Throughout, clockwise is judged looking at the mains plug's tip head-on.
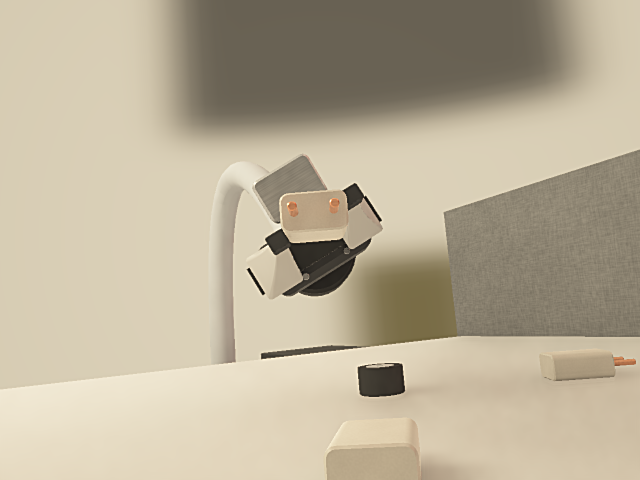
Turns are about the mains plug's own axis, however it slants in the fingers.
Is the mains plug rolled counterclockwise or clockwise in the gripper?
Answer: clockwise
